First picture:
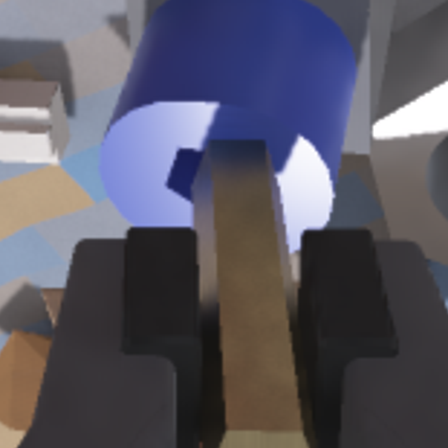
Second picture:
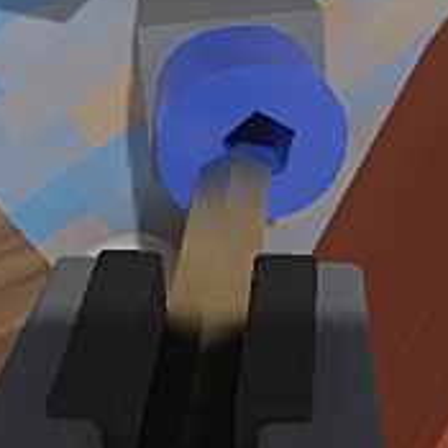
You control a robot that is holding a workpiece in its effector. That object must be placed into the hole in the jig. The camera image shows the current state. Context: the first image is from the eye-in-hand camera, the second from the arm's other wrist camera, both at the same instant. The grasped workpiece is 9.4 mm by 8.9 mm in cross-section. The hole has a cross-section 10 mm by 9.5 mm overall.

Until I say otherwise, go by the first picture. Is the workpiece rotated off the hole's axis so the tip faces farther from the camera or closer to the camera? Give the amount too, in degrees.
17.8° farther
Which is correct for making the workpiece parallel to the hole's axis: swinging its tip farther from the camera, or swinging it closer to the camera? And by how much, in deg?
17.8° closer
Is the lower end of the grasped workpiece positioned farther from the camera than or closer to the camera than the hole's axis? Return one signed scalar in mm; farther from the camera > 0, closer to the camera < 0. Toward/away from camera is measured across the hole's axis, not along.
-3.8
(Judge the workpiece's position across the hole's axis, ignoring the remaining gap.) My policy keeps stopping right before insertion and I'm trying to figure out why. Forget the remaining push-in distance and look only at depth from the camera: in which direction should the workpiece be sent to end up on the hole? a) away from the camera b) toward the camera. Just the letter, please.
a
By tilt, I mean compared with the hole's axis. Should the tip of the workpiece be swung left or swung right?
It should be swung right.
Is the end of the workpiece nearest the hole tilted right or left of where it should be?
left
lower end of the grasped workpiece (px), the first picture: (236,174)
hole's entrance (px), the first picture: (208,180)
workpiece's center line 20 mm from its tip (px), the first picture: (245,278)
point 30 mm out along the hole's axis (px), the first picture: (144,405)
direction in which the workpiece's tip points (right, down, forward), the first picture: [0.00, -0.32, 0.95]
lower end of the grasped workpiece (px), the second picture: (236,177)
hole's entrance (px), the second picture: (259,146)
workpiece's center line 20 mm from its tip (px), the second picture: (215,297)
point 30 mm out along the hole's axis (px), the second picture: (299,264)
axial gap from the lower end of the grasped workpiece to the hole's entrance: 1.8 mm
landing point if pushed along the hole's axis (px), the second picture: (235,171)
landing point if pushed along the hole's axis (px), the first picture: (239,162)
